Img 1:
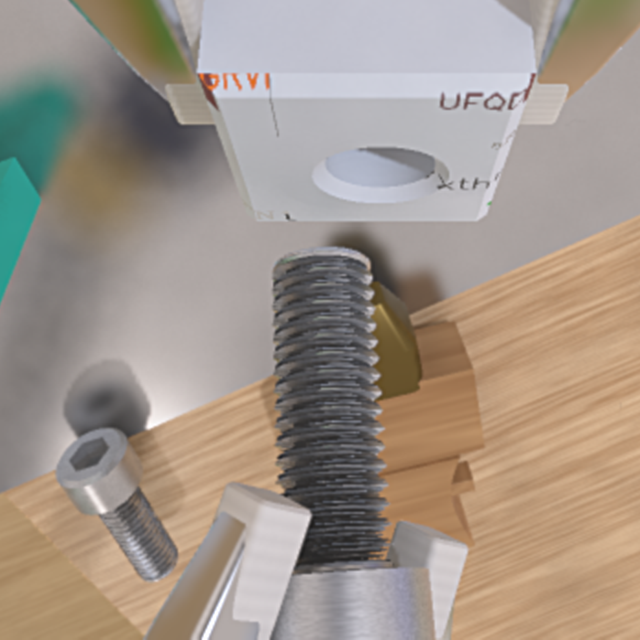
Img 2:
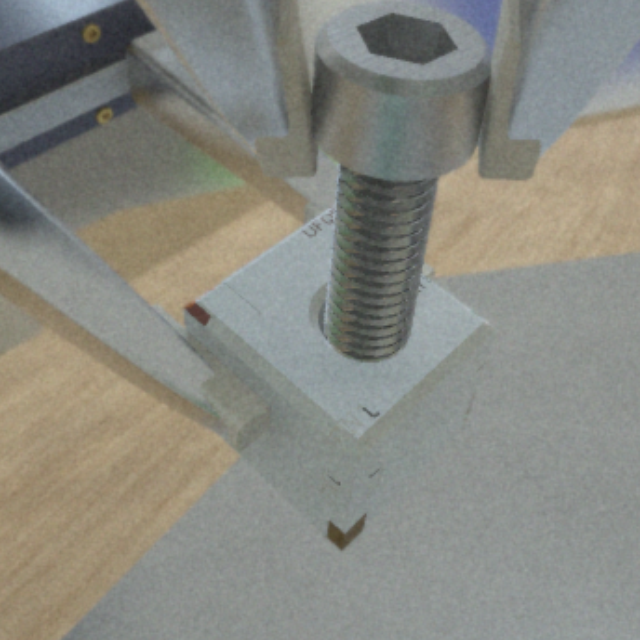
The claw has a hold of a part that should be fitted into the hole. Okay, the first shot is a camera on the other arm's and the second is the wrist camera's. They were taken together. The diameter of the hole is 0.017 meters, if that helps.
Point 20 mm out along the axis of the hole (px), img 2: (369, 247)
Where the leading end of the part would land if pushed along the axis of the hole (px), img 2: (361, 366)
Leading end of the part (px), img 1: (321, 265)
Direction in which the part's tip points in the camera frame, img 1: [-0.07, -0.88, 0.46]
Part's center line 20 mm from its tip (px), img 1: (327, 392)

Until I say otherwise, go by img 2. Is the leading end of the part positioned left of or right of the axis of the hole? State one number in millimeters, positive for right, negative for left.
2

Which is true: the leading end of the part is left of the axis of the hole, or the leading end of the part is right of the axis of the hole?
Right
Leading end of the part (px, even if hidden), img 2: (366, 331)
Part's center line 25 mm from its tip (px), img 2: (380, 228)

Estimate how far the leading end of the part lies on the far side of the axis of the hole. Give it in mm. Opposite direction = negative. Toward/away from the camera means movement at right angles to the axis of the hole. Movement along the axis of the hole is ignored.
-13

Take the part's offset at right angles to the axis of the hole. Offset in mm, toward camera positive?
13 mm
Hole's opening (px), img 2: (360, 313)

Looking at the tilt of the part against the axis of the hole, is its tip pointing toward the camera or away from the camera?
Toward

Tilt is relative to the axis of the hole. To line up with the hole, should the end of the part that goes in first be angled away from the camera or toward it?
away
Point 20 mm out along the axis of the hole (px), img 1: (381, 304)
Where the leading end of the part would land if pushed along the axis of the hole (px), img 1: (322, 199)
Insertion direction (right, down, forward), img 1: [0.00, -0.91, 0.41]
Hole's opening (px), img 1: (380, 177)
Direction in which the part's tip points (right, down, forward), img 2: [-0.11, 0.75, 0.66]

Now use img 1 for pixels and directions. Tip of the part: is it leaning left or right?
Left.

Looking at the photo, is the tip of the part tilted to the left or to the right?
To the left.

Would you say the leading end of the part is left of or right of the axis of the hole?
Left

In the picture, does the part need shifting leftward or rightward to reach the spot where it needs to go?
It needs shifting rightward.
